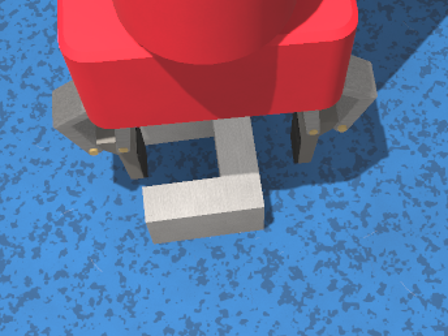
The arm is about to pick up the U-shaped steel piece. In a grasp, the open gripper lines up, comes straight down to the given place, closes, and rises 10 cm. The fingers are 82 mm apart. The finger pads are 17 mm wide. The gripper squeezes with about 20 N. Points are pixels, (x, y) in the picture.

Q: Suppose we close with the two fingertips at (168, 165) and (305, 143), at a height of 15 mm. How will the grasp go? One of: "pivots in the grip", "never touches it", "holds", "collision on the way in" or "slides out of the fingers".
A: holds
